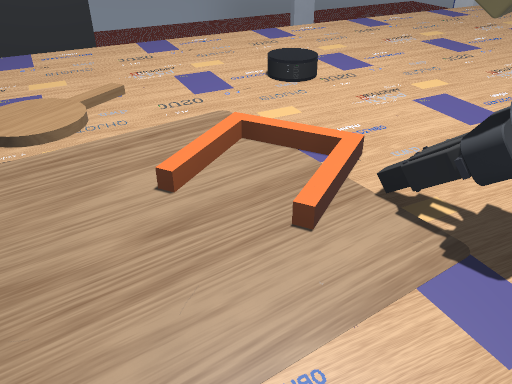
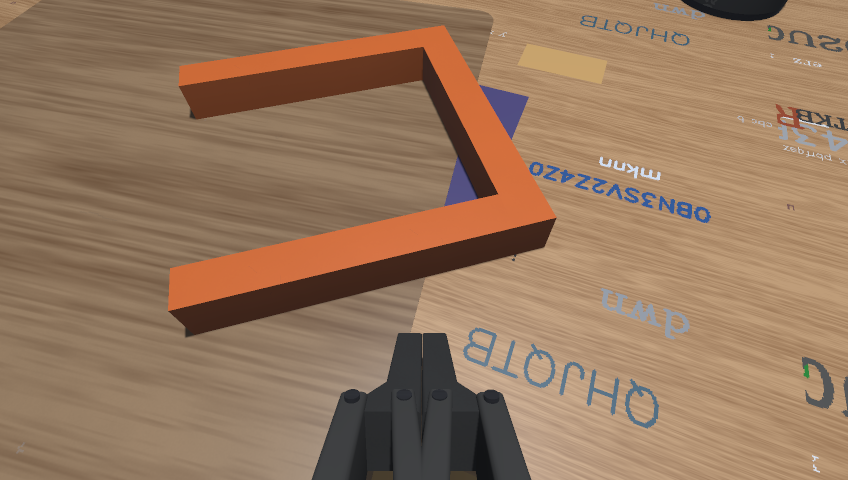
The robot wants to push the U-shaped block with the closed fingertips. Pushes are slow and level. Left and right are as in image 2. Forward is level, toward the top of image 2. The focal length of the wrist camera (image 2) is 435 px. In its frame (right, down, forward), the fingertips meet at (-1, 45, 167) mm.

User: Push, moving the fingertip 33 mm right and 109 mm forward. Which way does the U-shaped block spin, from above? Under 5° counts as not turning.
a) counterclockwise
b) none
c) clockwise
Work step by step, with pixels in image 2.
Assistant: The push goes from (422, 357) to (485, 157).
In image 2, it goes mostly up.
The center of mass is at (380, 141).
The push's line passes right of the center of mass.
Pushing up, right of the center of mass, turns it counterclockwise.
Answer: a
